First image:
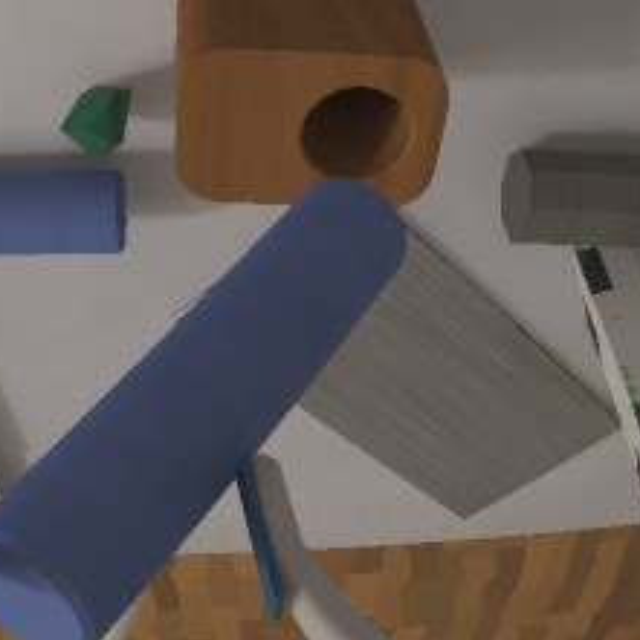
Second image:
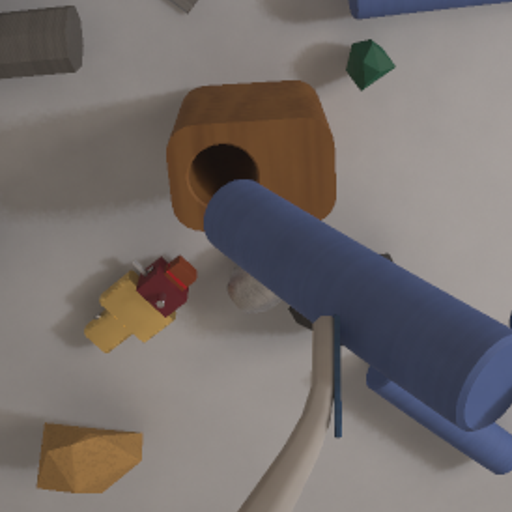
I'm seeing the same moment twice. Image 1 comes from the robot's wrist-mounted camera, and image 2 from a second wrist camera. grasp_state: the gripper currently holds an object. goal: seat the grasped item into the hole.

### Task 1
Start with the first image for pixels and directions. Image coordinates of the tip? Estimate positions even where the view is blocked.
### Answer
(353, 228)
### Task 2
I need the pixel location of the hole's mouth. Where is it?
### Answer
(357, 135)
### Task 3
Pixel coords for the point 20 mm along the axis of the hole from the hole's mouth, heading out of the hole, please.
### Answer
(371, 198)
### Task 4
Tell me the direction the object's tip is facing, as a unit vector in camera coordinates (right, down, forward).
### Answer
[0.59, -0.49, 0.64]
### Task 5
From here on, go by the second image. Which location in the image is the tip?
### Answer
(235, 214)
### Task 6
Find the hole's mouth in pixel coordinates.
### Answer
(223, 177)
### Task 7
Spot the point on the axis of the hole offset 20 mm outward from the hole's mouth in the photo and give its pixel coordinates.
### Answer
(220, 203)
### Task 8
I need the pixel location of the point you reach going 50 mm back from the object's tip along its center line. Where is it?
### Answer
(352, 293)
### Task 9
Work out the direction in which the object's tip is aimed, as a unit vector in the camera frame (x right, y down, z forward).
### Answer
[-0.61, -0.23, 0.76]
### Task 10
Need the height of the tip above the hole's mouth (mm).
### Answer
28.8 mm
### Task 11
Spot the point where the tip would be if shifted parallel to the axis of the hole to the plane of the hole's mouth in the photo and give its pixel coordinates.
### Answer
(236, 176)
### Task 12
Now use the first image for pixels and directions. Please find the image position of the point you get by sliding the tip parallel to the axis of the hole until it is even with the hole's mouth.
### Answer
(335, 135)
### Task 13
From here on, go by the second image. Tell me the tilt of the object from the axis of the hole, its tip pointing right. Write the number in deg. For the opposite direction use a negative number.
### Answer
-31.6
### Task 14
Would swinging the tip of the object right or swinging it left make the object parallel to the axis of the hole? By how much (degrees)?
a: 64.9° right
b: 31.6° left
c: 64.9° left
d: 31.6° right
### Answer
d
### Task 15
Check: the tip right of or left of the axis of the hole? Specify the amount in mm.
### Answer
right, 4.2 mm
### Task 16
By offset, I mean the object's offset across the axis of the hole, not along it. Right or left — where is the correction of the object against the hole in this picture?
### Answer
Left
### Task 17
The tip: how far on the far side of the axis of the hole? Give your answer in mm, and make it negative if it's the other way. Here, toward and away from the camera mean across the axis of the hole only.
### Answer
-0.8
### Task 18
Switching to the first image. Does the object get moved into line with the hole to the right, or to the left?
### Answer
right
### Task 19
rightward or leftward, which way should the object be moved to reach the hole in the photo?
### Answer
rightward
